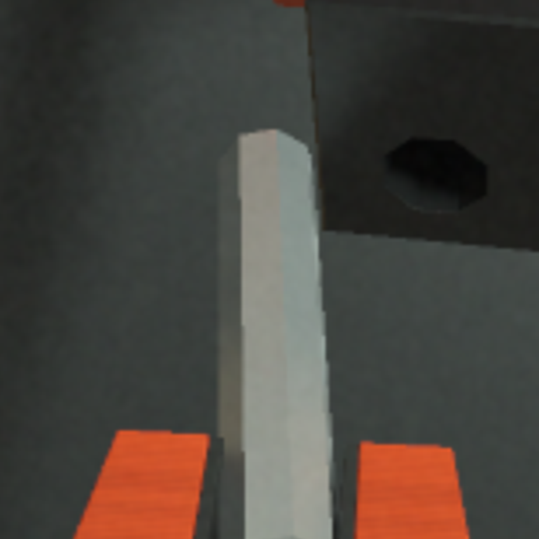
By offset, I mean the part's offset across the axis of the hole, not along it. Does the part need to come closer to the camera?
Yes.

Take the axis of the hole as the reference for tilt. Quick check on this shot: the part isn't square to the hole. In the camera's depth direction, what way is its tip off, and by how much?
Away from the camera, 13°

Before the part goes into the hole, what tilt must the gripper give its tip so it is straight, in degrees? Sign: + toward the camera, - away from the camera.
+13°

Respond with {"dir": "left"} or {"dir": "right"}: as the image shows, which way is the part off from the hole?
{"dir": "left"}

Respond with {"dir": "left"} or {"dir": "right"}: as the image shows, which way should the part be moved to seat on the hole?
{"dir": "right"}

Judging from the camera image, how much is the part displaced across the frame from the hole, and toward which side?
12.5 mm toward the left

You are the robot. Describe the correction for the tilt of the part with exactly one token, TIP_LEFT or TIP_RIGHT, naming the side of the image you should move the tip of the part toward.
TIP_RIGHT

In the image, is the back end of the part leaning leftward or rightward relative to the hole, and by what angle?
Rightward, 11°

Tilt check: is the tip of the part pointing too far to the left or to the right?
left
